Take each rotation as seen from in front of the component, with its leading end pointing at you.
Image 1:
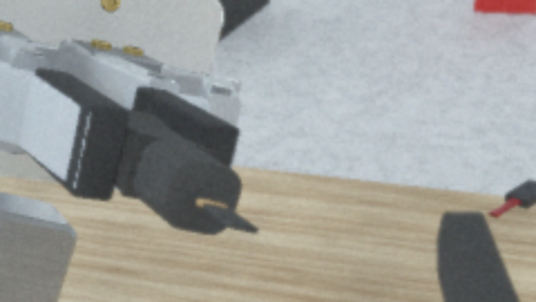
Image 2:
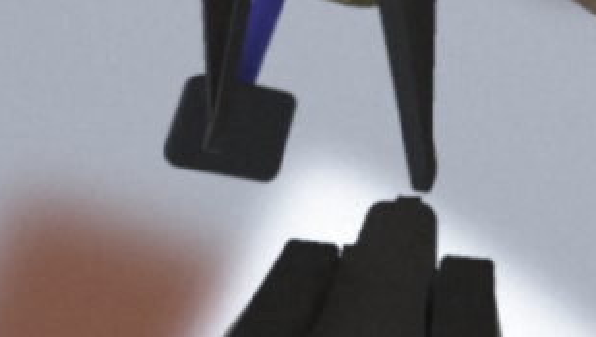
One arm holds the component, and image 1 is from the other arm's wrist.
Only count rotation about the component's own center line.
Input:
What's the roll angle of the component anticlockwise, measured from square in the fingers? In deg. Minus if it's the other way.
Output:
-4
